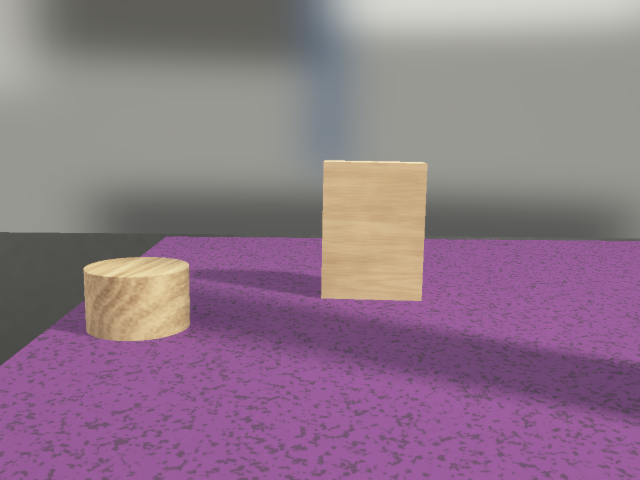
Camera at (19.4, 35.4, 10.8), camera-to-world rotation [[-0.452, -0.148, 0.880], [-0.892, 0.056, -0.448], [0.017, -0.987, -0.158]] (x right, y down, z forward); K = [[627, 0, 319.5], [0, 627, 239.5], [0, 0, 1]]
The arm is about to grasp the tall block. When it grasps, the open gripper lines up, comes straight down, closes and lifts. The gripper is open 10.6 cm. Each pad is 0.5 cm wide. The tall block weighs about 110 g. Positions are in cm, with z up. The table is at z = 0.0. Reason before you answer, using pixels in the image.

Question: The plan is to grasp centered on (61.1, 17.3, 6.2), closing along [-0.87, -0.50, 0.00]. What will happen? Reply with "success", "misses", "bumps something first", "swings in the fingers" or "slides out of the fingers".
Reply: Open fingertips: (226, 198) and (343, 208)
Their height above the table: 6.2 cm
Way in: a finger hits the tall block at (345, 162).
Answer: bumps something first
